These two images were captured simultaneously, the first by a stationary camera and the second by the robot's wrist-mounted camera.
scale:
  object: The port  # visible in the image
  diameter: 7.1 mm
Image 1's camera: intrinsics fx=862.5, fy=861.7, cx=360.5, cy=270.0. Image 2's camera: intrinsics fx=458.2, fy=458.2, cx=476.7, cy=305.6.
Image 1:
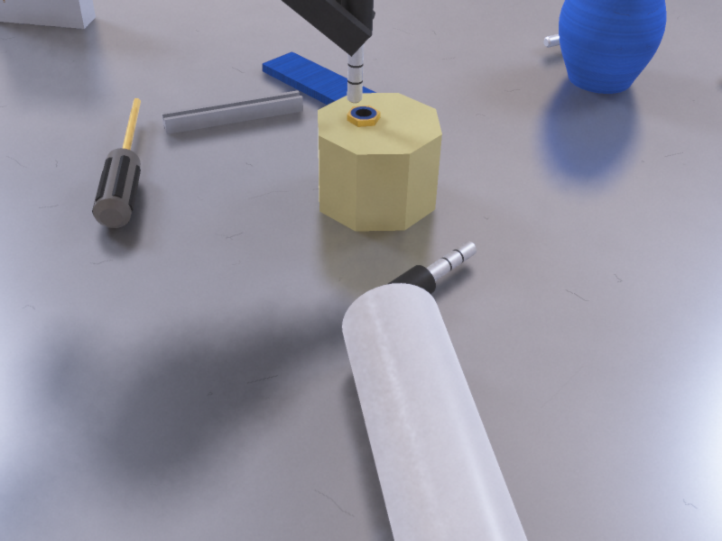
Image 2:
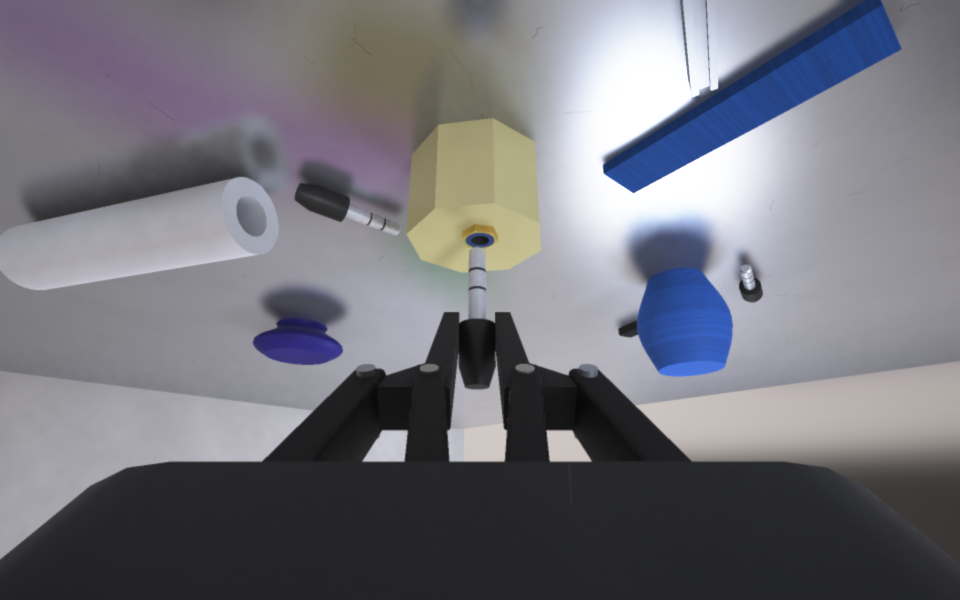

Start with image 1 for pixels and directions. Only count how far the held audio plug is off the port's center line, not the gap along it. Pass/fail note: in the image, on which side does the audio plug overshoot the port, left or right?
Left
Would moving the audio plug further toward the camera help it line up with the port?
No
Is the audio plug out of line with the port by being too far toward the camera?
Yes
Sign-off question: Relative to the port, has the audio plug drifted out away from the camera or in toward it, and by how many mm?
In toward the camera, 0.7 mm
